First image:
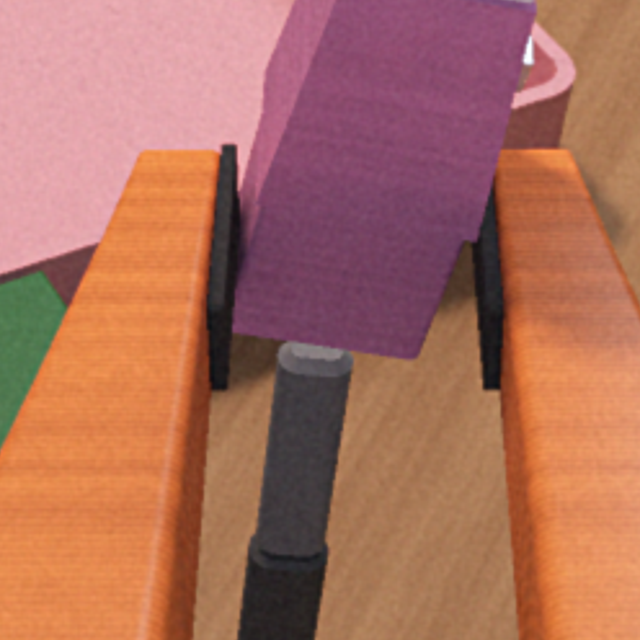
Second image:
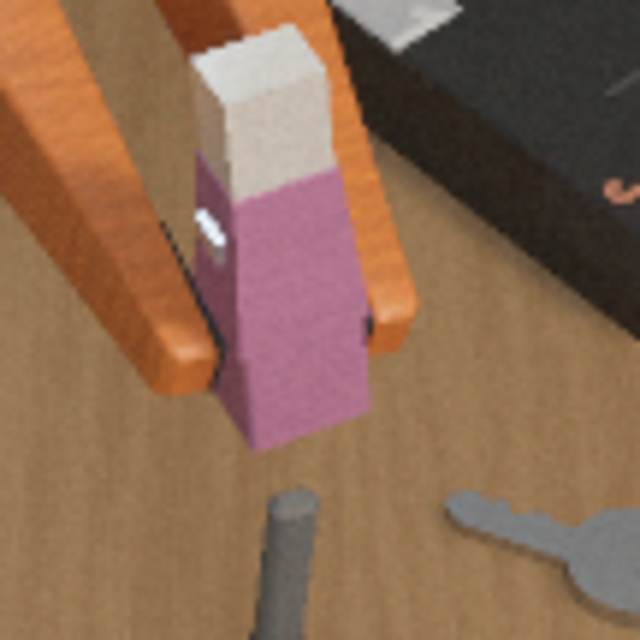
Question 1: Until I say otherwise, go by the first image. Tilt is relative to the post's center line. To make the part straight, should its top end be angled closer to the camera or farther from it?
It should be angled farther from the camera.
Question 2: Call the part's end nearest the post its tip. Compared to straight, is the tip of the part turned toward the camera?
No
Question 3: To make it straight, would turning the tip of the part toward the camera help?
Yes
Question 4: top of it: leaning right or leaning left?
right
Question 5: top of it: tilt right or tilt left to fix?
left
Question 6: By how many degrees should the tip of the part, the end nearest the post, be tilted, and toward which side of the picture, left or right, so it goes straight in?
7° to the right
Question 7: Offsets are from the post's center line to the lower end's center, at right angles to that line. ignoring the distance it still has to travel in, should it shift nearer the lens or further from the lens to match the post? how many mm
further from the lens, 4.6 mm
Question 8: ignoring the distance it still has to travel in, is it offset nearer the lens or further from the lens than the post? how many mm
nearer the lens, 4.6 mm
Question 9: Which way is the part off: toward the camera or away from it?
Toward the camera, 4.6 mm.
